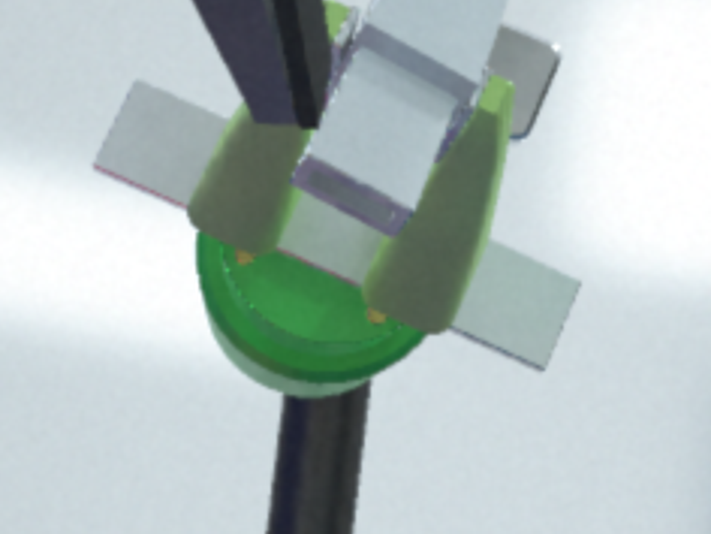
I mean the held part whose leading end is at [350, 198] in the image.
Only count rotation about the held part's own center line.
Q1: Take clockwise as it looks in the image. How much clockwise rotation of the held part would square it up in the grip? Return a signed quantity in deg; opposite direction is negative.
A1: -6
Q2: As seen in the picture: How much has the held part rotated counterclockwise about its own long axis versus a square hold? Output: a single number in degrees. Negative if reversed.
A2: -6
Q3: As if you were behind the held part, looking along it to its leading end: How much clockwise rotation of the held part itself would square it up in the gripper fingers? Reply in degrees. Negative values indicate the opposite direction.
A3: 6
